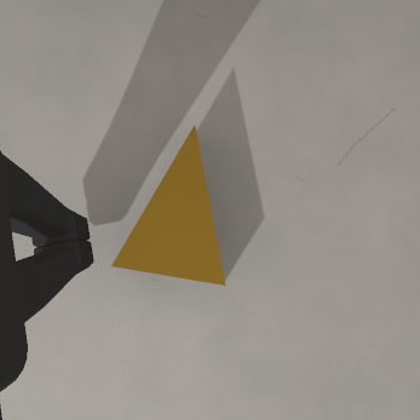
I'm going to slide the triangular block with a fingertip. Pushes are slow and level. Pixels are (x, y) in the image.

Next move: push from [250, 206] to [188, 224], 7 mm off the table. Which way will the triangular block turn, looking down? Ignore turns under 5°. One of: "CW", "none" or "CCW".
none
